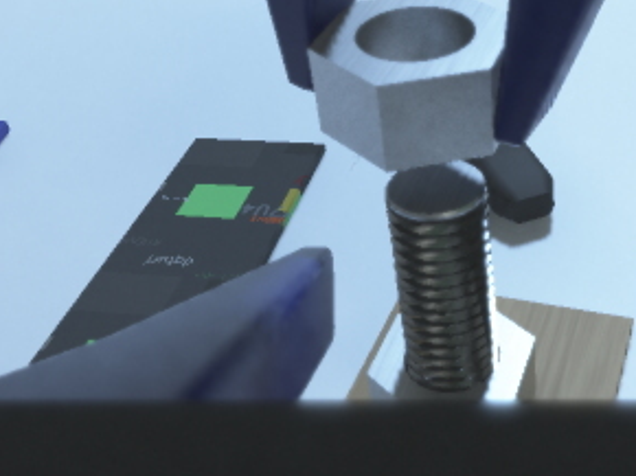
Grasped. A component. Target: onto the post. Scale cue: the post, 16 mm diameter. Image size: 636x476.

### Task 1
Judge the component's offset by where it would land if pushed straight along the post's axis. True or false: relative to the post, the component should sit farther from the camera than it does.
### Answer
False
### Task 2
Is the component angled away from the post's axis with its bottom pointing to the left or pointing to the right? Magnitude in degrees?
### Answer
1° left
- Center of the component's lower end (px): (422, 116)
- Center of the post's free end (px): (435, 185)
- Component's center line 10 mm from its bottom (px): (417, 55)
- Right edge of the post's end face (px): (482, 180)
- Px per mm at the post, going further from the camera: 3.9
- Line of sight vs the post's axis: 54°
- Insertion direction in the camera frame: [0.05, 0.83, 0.56]
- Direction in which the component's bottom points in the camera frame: [0.03, 0.82, 0.57]
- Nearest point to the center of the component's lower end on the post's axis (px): (428, 122)
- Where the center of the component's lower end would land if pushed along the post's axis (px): (429, 178)
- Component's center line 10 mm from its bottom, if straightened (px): (416, 55)
